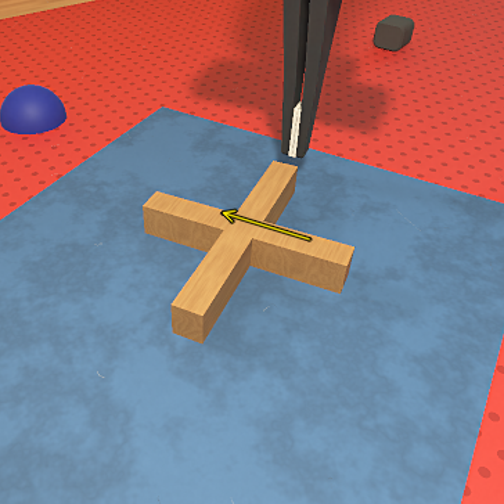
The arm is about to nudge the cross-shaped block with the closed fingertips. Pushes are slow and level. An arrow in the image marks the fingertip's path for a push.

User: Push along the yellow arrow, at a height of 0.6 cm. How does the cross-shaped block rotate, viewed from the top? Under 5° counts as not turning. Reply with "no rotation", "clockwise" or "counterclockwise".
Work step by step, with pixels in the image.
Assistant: The push goes from (309, 239) to (223, 212).
In the image, it goes mostly left.
The center of mass is at (242, 239). Projected to the push's height, it's at (242, 246).
The push's line passes above the center of mass.
Pushing left, above the center of mass, turns it counterclockwise.
Answer: counterclockwise
